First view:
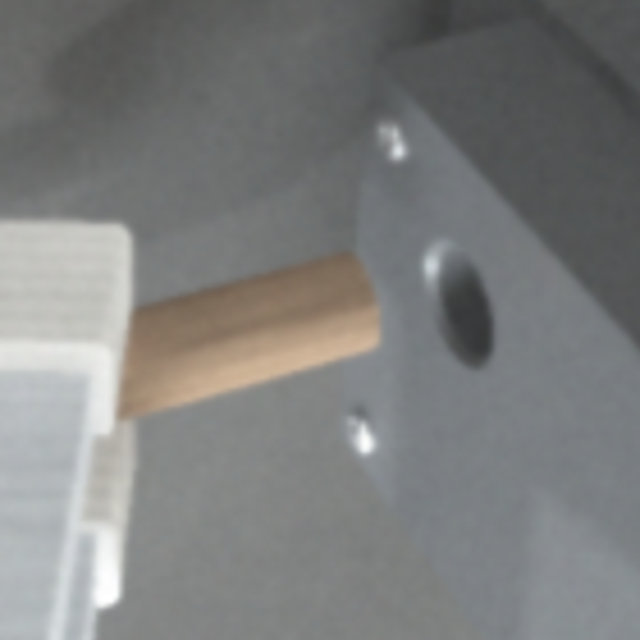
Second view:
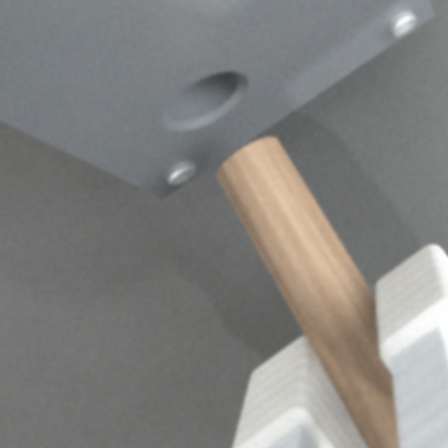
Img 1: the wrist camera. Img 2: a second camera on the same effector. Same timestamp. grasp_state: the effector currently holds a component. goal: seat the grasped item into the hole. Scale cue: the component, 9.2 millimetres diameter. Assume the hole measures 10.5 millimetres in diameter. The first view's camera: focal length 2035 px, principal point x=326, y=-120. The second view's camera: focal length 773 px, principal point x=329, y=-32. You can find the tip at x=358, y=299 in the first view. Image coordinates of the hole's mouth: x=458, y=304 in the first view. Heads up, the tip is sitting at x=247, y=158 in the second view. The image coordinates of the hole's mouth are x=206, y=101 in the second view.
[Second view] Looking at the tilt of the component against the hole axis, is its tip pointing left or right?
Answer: left

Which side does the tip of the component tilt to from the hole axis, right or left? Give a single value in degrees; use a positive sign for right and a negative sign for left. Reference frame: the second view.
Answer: -2

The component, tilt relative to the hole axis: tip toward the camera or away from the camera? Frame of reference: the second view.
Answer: toward

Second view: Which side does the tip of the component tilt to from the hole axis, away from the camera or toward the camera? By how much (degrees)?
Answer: 4 degrees toward

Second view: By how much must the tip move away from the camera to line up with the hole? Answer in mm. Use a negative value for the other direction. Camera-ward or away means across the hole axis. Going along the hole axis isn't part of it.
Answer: -5

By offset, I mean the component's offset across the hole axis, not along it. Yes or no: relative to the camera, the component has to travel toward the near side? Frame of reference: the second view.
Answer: Yes
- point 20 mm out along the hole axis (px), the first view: x=266, y=369
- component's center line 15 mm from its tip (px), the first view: x=208, y=341
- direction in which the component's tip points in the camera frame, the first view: [0.91, -0.17, 0.38]
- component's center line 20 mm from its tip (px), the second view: x=328, y=296
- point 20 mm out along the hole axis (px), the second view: x=277, y=234
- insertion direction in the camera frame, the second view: [-0.50, -0.70, 0.51]
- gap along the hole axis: 8 mm
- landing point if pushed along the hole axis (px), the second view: x=221, y=110
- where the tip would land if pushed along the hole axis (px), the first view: x=431, y=275

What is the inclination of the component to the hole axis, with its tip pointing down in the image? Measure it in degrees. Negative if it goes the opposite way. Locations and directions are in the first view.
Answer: +2
